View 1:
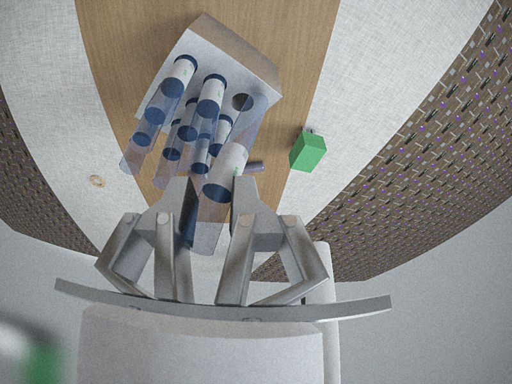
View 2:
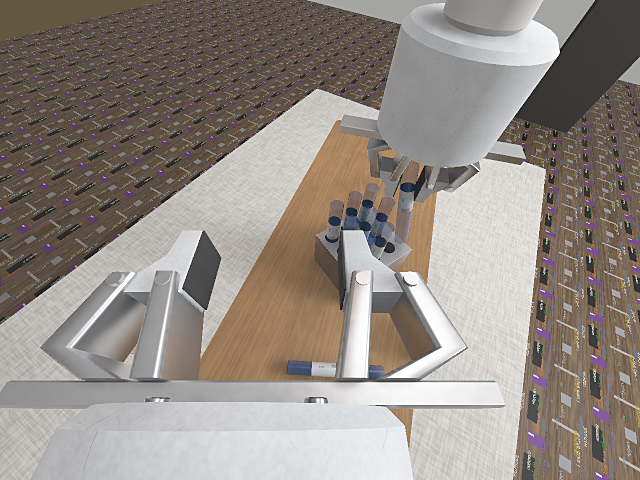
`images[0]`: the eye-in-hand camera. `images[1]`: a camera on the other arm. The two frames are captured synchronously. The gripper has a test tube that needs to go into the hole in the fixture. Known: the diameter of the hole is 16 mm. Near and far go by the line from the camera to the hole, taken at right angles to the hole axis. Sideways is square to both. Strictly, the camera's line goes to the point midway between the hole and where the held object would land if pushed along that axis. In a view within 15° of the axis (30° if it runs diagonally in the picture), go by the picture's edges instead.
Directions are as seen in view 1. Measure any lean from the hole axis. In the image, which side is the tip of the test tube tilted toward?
Right
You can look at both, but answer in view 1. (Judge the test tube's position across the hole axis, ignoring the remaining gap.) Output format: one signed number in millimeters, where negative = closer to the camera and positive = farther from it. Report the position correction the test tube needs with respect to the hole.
7.9
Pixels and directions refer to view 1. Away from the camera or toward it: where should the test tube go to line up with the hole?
Away from it
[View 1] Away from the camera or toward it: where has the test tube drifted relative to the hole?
Toward it
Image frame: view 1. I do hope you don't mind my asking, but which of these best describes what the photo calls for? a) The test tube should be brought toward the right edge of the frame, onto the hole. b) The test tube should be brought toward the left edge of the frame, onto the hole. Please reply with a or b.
b
